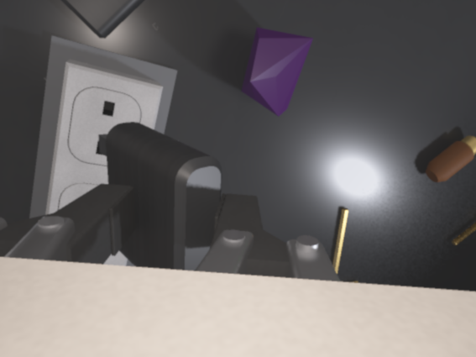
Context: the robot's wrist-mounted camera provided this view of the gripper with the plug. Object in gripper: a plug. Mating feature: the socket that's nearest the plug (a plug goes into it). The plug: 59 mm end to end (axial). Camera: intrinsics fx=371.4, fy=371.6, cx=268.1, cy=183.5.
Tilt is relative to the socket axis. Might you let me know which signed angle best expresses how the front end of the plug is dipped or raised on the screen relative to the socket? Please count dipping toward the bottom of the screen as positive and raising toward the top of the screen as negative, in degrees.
-4°
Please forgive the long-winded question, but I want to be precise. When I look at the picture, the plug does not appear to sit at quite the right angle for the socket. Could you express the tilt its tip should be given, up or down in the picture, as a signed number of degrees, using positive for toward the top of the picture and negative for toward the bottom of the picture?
-4°
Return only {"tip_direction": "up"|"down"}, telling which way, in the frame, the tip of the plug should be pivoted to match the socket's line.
{"tip_direction": "down"}
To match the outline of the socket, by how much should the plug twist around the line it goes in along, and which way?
Clockwise, 12°.
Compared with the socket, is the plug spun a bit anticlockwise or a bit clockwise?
anticlockwise
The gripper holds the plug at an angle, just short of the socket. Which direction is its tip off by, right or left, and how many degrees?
Left, 23 degrees
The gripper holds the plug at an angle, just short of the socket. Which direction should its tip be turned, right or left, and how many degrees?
Right, 23 degrees
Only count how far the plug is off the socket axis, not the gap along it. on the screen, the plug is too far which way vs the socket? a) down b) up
b
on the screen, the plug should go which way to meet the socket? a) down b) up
a
